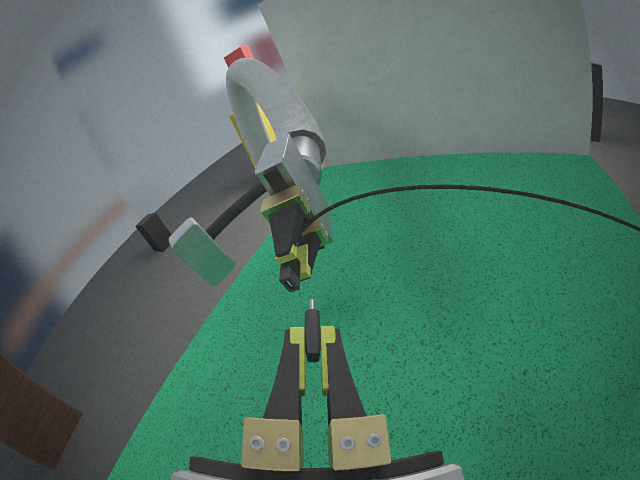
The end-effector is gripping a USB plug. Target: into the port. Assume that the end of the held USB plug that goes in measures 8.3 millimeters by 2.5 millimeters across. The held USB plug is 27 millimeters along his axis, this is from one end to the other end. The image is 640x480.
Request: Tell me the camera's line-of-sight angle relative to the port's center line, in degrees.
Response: 52
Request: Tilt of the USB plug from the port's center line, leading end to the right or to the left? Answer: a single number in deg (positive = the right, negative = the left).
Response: 0
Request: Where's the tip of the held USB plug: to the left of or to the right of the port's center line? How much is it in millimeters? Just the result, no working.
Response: 12 mm right
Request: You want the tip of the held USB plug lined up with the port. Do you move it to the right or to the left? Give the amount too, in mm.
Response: 12 mm left
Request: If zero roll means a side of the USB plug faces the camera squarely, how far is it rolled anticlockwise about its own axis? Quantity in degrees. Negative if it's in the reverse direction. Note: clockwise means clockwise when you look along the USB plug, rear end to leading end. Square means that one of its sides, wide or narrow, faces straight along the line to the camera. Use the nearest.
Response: 0
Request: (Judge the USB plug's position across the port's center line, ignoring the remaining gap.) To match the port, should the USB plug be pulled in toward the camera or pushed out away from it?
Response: Pushed out
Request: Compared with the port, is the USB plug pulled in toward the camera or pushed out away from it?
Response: Pulled in
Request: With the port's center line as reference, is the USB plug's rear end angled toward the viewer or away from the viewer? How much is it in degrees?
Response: 0°
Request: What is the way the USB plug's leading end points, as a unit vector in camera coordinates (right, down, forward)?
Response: [-0.04, -0.66, 0.75]
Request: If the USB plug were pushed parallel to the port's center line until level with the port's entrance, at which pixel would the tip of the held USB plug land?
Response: (311,260)
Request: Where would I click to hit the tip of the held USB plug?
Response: (312,303)
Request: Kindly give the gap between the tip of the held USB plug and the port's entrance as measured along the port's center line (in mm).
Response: 28
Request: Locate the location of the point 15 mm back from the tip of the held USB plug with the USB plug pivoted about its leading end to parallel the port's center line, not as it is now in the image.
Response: (312,332)
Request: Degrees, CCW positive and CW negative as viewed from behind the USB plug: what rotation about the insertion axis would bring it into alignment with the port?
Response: 25°
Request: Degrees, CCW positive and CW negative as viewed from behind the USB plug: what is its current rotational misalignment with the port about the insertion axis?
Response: -25°
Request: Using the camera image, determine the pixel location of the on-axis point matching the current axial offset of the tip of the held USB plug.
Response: (287,326)
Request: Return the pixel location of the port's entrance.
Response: (289,285)
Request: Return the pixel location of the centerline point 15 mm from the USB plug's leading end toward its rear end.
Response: (312,332)
